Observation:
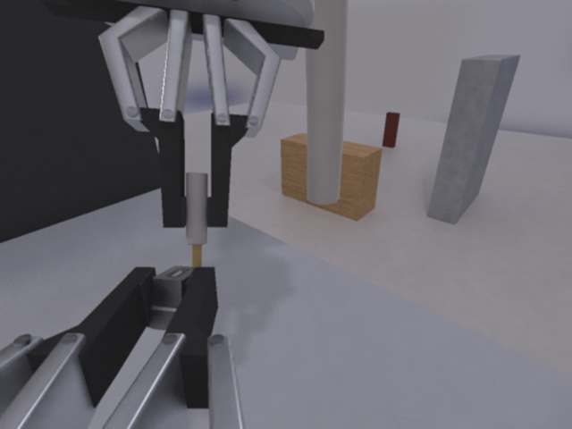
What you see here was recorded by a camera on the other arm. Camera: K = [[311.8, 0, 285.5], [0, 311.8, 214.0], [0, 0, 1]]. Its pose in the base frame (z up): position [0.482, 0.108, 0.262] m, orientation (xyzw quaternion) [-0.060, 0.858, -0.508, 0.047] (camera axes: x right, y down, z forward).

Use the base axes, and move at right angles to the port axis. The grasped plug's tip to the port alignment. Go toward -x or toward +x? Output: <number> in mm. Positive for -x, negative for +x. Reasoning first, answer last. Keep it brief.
Move to the right ≈ -9.0 mm, along [-0.90, -0.40, -0.16]
Move away from the viewer ≈ -9.0 mm, along [0.43, -0.83, -0.35]
x: -9.0 × -0.9 + -9.0 × 0.43 = 4.2 mm
So: -4.2

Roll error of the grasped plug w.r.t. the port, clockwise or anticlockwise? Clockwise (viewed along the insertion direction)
anticlockwise

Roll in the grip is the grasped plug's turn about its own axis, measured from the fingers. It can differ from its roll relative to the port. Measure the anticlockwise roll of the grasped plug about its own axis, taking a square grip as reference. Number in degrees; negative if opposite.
0

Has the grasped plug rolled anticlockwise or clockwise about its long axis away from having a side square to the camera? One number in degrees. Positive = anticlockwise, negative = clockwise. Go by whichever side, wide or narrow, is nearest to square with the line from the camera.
-3

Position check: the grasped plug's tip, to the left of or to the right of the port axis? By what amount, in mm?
right, 9.0 mm

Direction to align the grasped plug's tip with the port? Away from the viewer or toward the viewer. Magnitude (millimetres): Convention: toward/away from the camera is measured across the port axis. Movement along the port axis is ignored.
toward, 9.0 mm

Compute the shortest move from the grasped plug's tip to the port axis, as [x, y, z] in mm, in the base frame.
[4.2, 11.1, 4.6]

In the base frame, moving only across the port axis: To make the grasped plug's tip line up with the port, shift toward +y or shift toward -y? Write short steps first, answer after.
Move to the right ≈ -9.0 mm, along [-0.90, -0.40, -0.16]
Move away from the viewer ≈ -9.0 mm, along [0.43, -0.83, -0.35]
y: -9.0 × -0.4 + -9.0 × -0.83 = 11.1 mm
So: +y

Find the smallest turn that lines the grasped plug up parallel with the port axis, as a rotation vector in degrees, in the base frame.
[-2, -1, -1]

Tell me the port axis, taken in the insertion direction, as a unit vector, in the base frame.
[-0.01, 0.39, -0.92]

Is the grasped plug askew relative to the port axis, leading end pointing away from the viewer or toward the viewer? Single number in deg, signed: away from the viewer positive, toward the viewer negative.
-3

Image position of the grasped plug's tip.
(197, 265)

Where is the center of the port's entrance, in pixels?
(178, 272)

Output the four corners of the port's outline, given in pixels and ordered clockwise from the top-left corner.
(166, 275), (179, 268), (189, 269), (177, 276)

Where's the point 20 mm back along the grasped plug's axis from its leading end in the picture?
(197, 227)

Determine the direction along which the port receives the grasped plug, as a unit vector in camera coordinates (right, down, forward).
[-0.03, 0.99, 0.10]

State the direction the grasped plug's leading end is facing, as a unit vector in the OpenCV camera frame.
[-0.02, 1.00, 0.06]

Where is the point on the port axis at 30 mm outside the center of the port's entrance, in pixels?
(178, 210)

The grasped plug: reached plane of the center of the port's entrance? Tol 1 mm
yes

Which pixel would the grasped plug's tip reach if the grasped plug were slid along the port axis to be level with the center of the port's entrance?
(197, 266)
